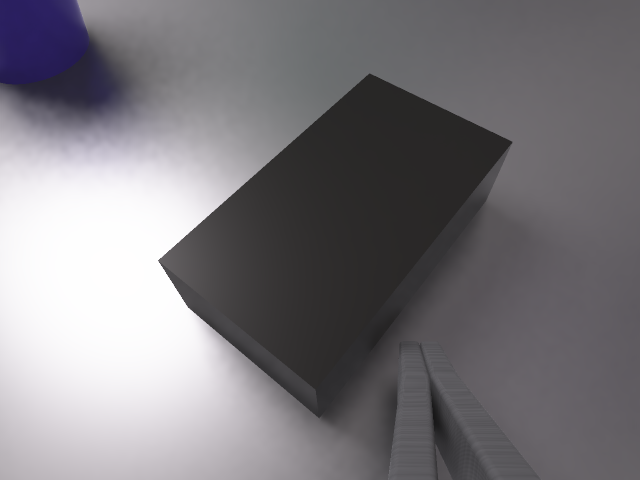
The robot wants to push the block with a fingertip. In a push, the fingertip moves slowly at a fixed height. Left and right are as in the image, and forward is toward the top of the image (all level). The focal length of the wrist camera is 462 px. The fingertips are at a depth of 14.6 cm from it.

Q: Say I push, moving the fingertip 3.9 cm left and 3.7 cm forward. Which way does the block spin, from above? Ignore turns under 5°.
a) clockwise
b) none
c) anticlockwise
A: a

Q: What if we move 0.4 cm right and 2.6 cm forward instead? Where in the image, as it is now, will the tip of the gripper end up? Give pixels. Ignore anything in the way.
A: [419, 291]

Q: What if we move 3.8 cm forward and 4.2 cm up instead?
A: [425, 189]

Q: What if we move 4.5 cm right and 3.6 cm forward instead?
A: [533, 265]
